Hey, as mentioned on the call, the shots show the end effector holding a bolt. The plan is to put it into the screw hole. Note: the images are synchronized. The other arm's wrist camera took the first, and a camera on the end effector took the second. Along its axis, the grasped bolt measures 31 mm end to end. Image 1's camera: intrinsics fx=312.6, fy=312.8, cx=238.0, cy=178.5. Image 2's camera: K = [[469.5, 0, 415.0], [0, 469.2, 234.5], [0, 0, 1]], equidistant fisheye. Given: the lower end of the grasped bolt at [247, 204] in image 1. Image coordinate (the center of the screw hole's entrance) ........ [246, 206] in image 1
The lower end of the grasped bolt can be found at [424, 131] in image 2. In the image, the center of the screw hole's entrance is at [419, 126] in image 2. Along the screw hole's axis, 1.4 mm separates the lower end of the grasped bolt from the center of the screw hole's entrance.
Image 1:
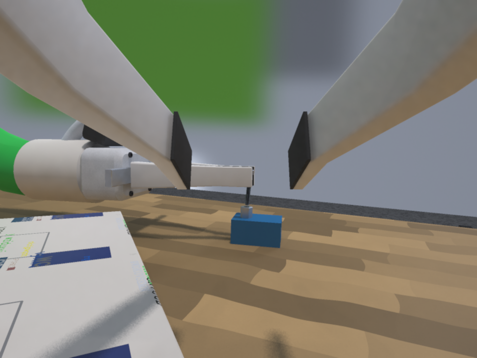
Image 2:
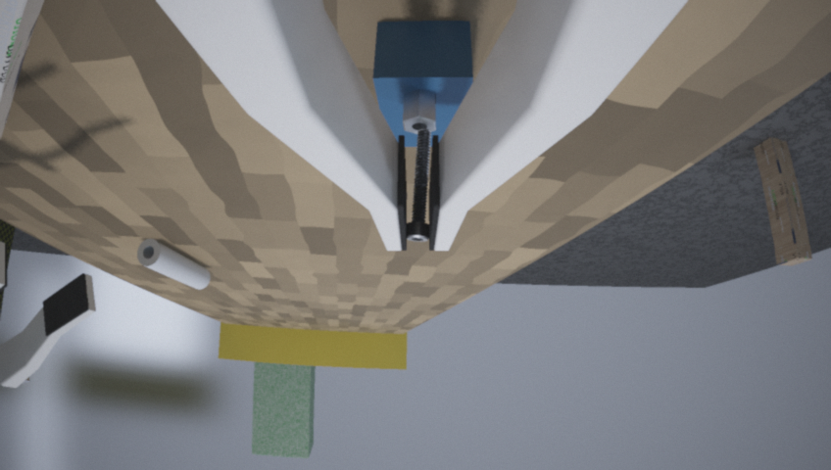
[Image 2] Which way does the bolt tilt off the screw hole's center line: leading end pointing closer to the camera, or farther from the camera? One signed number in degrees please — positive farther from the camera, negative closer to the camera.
-4
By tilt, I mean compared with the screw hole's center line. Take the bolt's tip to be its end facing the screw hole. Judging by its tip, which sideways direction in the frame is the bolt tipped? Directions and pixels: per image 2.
Right
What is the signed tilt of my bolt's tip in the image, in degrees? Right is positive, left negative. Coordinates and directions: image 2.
3°
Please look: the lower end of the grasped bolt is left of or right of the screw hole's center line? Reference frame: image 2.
Right
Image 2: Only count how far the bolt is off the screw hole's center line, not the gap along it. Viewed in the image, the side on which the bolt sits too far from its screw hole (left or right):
Right
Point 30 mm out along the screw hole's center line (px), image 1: [247, 172]
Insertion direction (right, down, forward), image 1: [-0.03, 0.99, 0.12]
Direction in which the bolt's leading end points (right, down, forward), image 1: [-0.09, 0.98, 0.18]
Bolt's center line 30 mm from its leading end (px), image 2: [417, 234]
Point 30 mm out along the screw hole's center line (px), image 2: [417, 228]
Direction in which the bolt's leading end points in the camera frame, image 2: [0.07, -0.97, 0.22]
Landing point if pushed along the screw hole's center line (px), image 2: [424, 127]
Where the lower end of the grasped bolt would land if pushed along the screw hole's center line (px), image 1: [247, 206]
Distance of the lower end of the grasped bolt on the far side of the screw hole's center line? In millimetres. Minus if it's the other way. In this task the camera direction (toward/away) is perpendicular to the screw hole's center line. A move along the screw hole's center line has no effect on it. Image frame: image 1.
1.4
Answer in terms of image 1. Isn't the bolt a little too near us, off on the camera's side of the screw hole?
No
